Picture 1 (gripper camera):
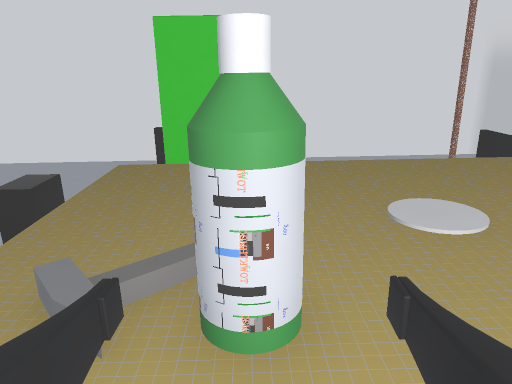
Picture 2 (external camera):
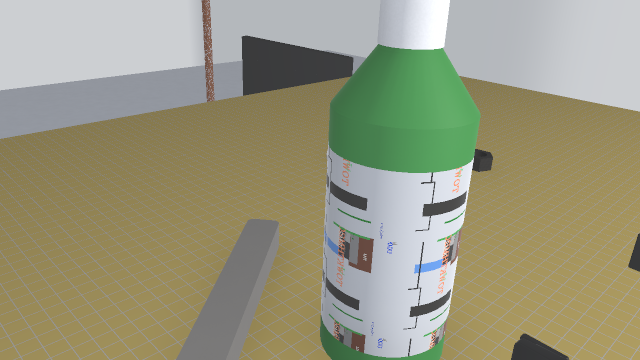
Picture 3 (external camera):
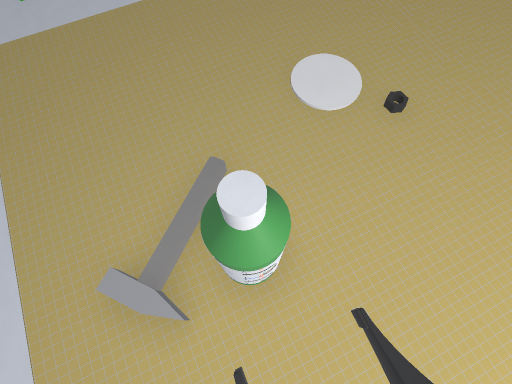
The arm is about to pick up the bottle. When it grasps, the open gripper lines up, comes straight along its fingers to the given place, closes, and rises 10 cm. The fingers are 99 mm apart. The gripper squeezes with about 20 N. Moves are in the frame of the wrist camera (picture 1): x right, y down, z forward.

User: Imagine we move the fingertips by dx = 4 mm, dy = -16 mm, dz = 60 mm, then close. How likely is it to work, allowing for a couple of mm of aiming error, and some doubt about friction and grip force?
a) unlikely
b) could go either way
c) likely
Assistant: a

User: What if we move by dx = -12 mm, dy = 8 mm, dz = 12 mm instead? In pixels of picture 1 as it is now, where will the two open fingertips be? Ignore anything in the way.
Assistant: [102, 307] and [347, 306]

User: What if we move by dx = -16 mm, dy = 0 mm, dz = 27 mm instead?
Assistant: [108, 279] and [330, 278]
